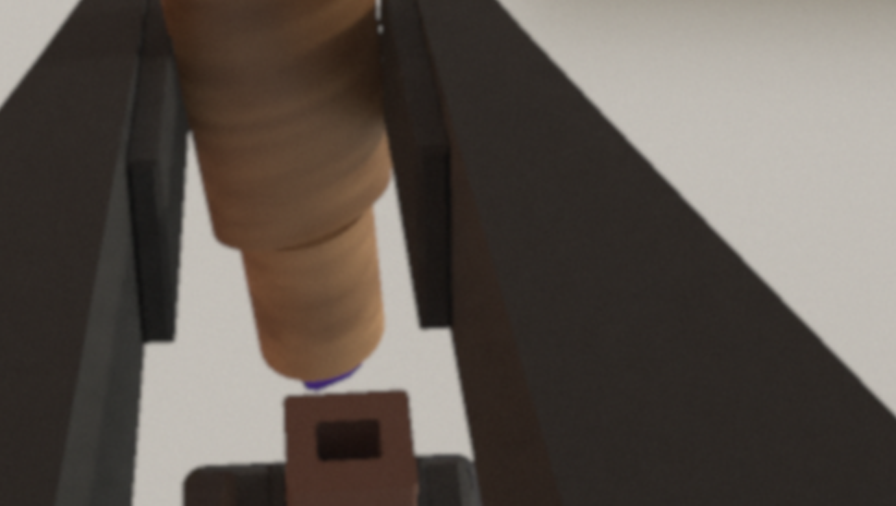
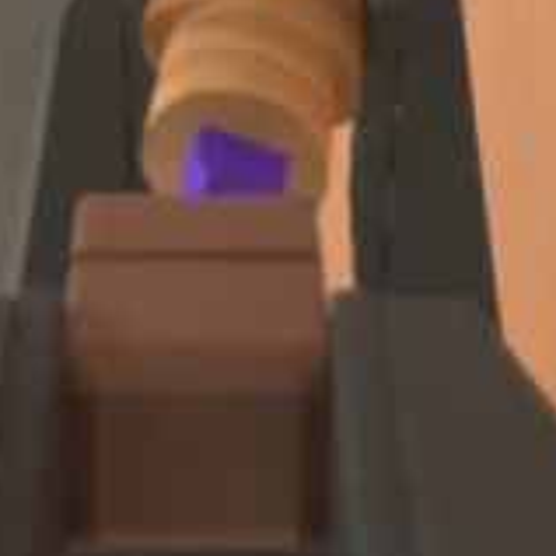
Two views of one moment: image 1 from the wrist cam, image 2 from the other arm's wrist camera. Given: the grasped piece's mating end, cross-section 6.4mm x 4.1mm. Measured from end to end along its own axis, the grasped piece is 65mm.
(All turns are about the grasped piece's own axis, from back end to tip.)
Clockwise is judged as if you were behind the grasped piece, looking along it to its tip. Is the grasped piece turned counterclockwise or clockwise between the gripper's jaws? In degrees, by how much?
21° counterclockwise

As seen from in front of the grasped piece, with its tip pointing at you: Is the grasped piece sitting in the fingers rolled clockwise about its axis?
yes

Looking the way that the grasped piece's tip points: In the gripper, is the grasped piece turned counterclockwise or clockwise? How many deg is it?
21° counterclockwise

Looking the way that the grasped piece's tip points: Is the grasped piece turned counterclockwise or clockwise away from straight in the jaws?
counterclockwise
